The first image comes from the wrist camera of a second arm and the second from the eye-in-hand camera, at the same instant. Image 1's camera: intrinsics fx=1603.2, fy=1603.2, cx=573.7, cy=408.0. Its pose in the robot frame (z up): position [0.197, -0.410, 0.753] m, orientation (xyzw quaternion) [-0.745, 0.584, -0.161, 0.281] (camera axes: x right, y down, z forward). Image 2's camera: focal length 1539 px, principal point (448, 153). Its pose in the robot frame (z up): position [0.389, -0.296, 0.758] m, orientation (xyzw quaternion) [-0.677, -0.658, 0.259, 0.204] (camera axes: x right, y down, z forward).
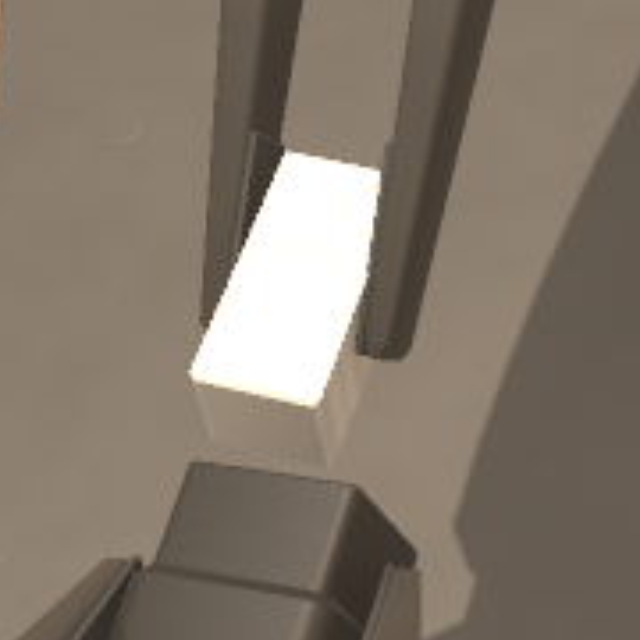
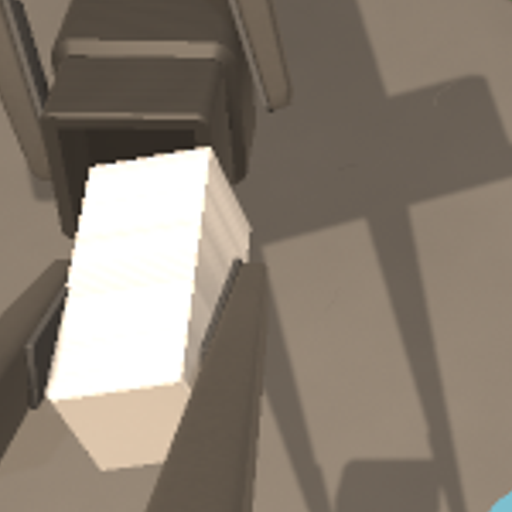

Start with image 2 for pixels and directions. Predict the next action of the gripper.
Swing the held square piece's tail end 4° to the left and 7° nearer to the camera, pivoting on its tip. Roll it 13° clockwise, as seen from its tail end. Shift the held square piece 0.0048 m to the left and 0.0056 m further from the camera. Then guide it straight in.
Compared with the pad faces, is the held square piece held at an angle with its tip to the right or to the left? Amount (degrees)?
2° left
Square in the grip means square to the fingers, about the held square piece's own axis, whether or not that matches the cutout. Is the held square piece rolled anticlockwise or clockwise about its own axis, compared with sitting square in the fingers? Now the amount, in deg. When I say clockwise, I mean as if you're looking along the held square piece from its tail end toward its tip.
13° anticlockwise
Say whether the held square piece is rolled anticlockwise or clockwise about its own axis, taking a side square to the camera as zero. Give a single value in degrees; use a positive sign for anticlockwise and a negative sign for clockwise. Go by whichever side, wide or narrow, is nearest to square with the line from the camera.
26
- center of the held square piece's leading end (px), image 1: (262, 425)
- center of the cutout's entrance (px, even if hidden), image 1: (308, 507)
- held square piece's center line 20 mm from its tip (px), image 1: (321, 276)
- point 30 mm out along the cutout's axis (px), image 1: (388, 264)
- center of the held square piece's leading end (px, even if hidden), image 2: (172, 194)
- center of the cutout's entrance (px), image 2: (133, 181)
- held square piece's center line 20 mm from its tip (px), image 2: (152, 336)
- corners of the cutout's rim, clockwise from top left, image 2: (56, 127), (194, 130), (206, 232), (75, 230)
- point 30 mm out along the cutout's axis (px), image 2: (82, 366)
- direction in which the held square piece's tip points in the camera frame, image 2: [-0.01, -0.73, 0.69]
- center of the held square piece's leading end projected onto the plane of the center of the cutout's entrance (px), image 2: (182, 156)
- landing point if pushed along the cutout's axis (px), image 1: (241, 484)
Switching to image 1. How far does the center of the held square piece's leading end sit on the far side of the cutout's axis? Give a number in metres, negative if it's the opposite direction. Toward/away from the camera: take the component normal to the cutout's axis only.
-0.0004
